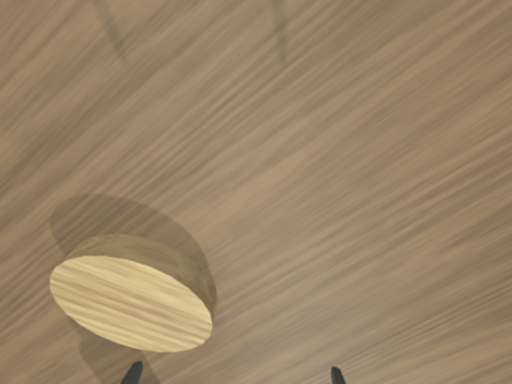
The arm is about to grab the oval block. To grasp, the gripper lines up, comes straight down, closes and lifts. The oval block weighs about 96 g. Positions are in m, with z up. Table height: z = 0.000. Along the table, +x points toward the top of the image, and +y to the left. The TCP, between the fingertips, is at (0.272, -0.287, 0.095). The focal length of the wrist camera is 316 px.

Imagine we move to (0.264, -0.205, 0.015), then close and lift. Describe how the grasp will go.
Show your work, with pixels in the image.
Open fingertips: (63, 262) and (179, 264)
Their height above the table: 0.015 m
Way in: a finger hits the oval block at (54, 274).
Answer: A finger hits the oval block on the way in.
